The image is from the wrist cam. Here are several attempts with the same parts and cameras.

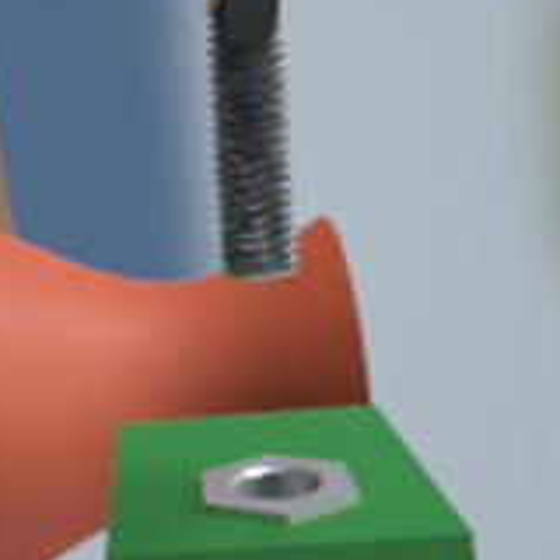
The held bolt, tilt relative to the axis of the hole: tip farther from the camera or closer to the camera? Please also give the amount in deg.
7.5 deg farther
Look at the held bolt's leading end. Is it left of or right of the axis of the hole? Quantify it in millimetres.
0.0 mm
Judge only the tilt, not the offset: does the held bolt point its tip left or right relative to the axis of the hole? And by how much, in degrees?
0.9 deg left
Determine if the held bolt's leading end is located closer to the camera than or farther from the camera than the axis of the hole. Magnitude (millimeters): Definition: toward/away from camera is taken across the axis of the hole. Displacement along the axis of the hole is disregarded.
2.7 mm closer

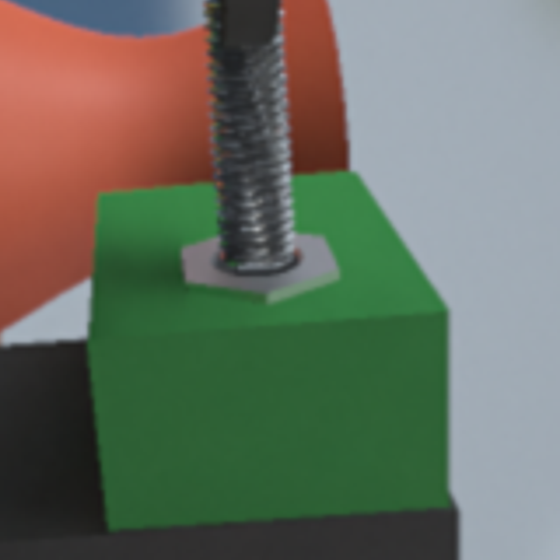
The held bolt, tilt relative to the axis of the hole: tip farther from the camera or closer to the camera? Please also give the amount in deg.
0.0 deg
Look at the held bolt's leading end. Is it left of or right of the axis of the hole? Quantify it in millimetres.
0.0 mm
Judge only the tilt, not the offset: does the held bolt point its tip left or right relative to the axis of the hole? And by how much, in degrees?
0.0 deg
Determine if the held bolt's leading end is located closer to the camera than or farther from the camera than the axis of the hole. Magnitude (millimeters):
0.0 mm

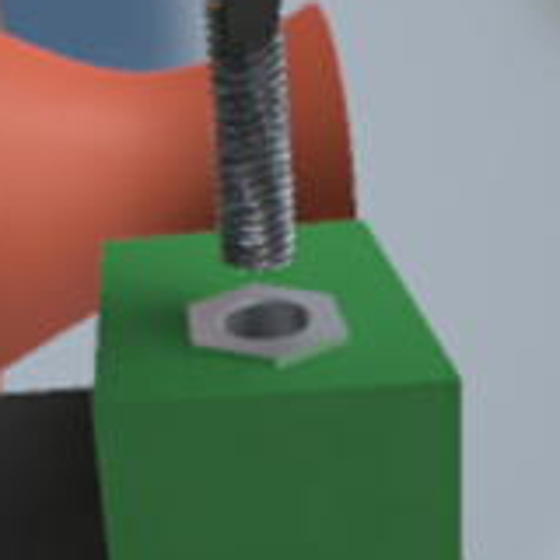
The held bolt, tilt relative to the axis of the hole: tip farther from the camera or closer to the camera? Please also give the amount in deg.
0.0 deg
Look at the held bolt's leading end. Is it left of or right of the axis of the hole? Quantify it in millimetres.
0.5 mm left
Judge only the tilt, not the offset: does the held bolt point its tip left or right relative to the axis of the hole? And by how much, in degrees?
0.0 deg
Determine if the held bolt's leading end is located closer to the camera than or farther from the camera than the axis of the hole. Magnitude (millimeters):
4.1 mm farther

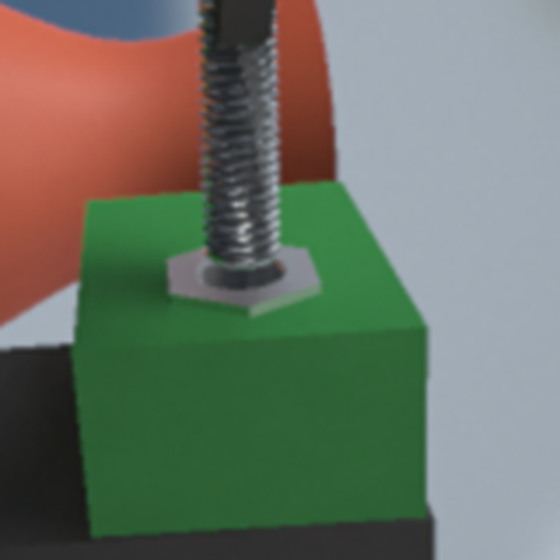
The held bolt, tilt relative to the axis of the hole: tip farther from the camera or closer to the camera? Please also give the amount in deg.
1.2 deg farther
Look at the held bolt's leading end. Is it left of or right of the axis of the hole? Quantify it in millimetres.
0.2 mm right
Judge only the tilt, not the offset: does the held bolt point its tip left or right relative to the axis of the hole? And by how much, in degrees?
1.6 deg left
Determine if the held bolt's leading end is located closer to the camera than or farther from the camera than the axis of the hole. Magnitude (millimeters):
0.1 mm closer

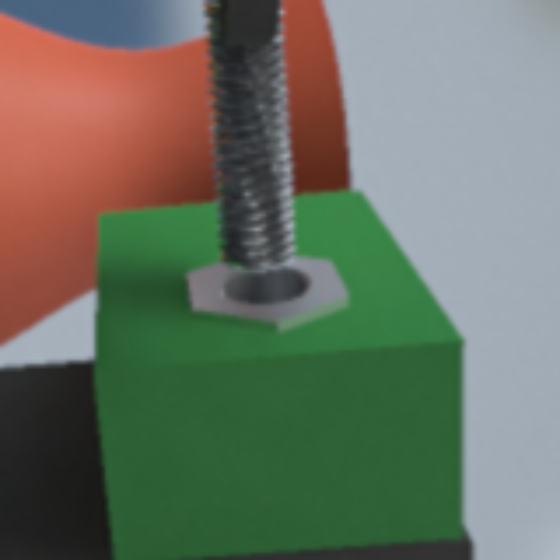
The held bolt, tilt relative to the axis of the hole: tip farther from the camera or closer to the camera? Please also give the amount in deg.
0.6 deg closer
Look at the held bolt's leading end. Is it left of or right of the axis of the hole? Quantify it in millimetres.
0.7 mm left
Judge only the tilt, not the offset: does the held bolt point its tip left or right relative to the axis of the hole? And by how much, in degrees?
0.1 deg right
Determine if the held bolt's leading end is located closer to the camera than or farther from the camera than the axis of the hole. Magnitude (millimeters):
3.0 mm farther

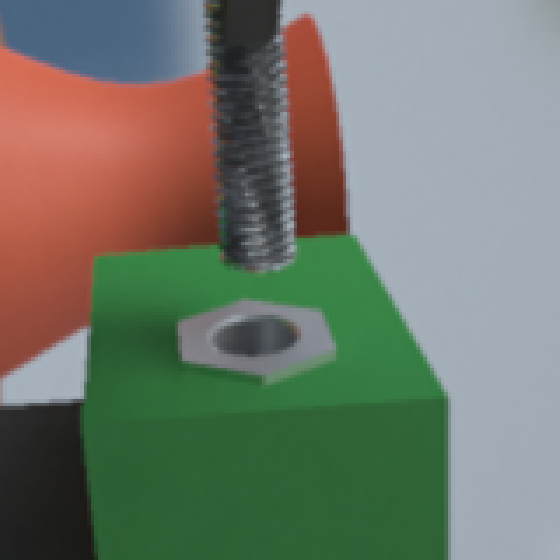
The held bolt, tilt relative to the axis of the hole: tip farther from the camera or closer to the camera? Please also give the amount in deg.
0.0 deg
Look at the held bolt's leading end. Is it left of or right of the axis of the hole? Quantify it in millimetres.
1.1 mm right
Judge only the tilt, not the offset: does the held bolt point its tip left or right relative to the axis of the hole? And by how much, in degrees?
0.1 deg right
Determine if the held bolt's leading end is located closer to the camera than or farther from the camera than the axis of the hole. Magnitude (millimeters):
3.8 mm farther

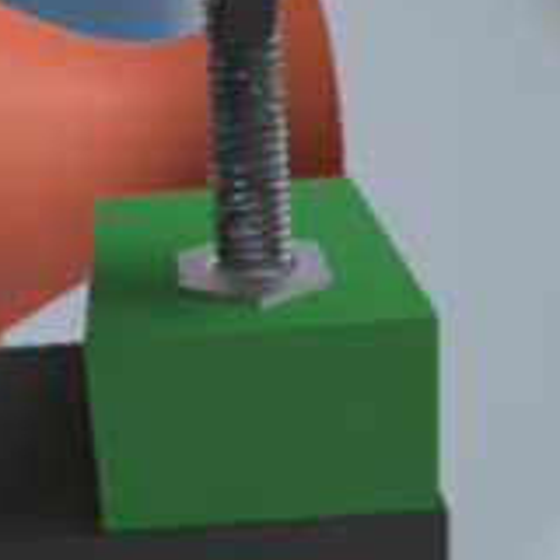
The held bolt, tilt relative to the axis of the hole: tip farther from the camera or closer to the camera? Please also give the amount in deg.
5.1 deg closer
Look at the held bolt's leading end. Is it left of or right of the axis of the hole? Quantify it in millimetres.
0.2 mm right
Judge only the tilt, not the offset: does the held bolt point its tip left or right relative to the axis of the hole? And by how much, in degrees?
0.6 deg left
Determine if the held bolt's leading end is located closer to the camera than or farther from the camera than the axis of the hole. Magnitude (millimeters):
5.7 mm closer

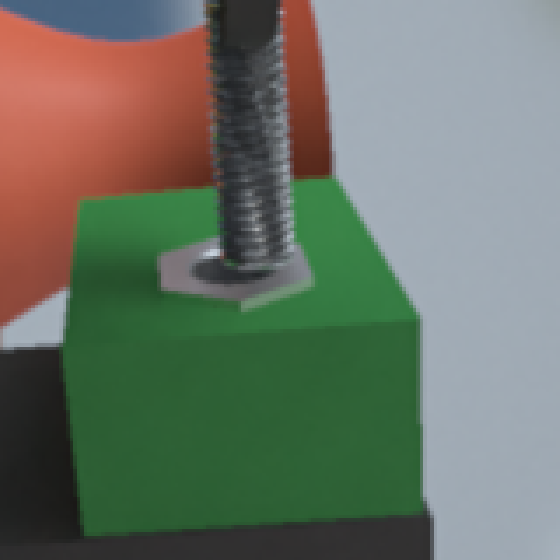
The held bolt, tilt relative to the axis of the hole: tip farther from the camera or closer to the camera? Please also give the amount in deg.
0.0 deg
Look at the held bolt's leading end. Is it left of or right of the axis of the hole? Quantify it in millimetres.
3.2 mm right
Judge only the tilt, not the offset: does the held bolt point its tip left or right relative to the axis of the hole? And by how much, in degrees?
0.0 deg
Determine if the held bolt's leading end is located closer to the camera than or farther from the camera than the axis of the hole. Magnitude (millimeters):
0.1 mm closer
